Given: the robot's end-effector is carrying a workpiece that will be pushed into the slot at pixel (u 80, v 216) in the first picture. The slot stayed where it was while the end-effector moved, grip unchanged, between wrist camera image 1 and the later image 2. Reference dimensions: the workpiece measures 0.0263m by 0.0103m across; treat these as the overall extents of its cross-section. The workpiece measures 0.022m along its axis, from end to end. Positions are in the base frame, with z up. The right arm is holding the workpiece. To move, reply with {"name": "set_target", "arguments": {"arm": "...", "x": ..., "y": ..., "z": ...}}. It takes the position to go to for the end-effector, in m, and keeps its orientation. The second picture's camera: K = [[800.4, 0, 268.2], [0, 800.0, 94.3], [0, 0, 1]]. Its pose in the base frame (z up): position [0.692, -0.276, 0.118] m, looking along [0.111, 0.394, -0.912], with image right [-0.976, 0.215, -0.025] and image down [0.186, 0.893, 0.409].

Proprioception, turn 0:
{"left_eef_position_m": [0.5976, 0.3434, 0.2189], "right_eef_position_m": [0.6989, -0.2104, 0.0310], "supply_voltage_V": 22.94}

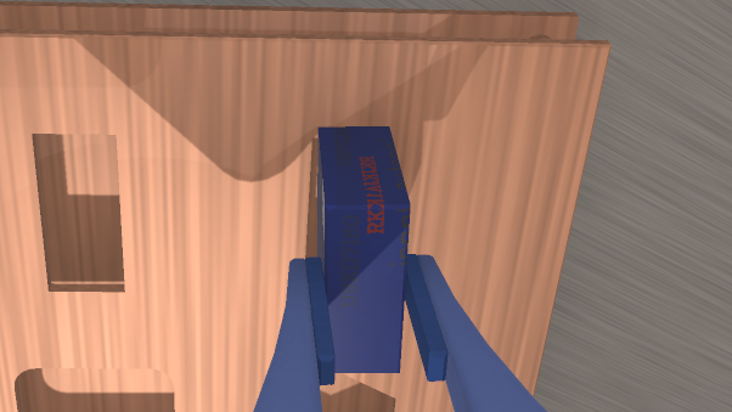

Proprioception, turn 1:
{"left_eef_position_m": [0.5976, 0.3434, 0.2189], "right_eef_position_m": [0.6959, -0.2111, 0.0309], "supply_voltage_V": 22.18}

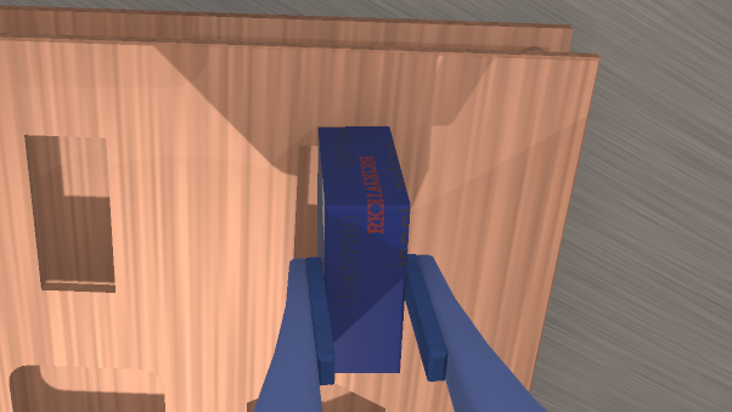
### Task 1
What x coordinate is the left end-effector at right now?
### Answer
0.5976
